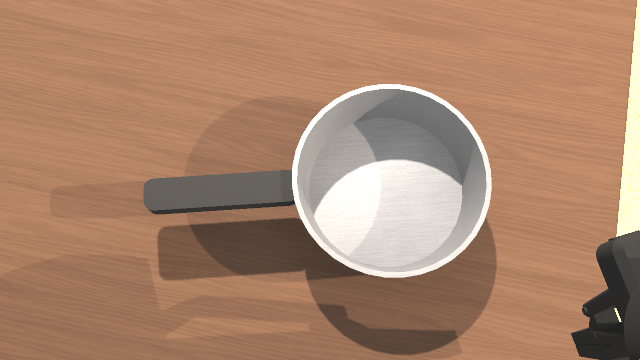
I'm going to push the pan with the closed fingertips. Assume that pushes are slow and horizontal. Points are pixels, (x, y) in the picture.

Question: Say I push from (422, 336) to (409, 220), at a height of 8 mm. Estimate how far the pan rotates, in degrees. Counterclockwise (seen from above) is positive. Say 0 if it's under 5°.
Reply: 16
